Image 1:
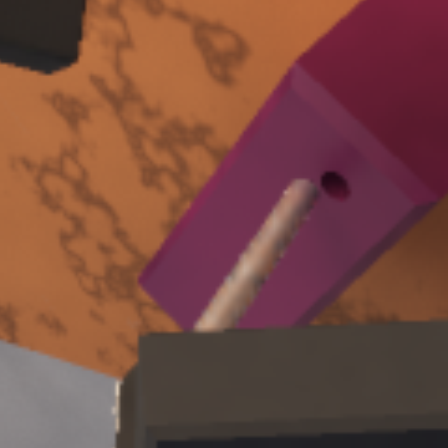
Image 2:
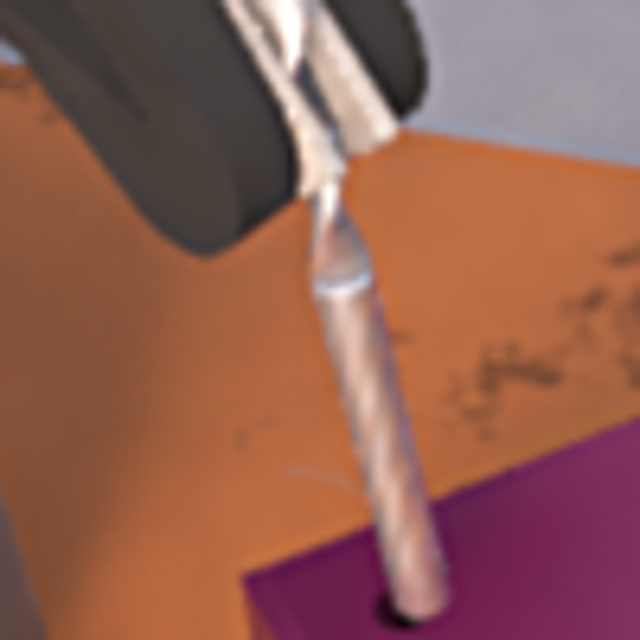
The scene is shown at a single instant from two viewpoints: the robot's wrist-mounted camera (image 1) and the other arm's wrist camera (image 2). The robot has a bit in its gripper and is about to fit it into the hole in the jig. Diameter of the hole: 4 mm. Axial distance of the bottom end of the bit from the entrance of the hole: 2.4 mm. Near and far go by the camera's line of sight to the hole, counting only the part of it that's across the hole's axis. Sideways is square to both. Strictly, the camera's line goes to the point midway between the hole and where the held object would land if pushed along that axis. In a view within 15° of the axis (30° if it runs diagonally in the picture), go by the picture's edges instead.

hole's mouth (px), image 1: (335, 186)
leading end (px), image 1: (306, 189)
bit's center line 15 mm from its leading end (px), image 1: (247, 278)
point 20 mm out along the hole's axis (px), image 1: (228, 290)
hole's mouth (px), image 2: (401, 608)
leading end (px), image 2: (424, 601)
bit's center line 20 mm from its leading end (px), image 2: (364, 364)
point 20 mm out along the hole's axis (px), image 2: (381, 401)
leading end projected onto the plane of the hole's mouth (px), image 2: (425, 624)
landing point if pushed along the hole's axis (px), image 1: (318, 177)

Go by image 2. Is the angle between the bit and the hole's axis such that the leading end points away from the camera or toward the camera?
toward

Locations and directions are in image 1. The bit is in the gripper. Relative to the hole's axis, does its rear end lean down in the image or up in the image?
down

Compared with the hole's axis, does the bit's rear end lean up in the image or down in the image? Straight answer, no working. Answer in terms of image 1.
down

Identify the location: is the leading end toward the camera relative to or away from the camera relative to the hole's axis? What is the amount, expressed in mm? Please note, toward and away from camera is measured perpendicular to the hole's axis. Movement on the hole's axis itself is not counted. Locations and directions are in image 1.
away, 1.0 mm

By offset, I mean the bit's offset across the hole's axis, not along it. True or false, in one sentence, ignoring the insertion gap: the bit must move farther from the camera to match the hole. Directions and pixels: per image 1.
False, it must not move farther from the camera.
